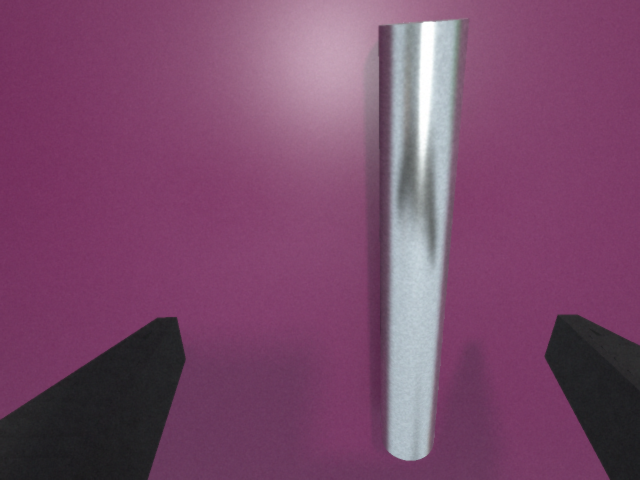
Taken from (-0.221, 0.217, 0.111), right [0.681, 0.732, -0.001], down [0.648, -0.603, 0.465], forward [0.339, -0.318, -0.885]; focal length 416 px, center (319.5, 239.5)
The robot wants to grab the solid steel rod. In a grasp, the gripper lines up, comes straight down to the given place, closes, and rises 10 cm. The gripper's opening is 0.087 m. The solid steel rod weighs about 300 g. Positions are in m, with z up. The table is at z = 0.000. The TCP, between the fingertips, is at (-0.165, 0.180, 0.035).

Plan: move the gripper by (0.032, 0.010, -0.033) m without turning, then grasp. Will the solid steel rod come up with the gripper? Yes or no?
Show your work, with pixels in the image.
Open fingertips: (309, 309) and (579, 307)
Their height above the table: 0.002 m
Way in: clear.
The fingers overlap it by 0.017 m from their tips.
Width at the pads: 0.021 m
Once gripped, the pads press on it about 5° from head-on.
Weight: about 300 g
Center of mass: (412, 282), 0.015 m horizontally from the middle of where it's gripped
The pads can hold that.
Answer: Yes
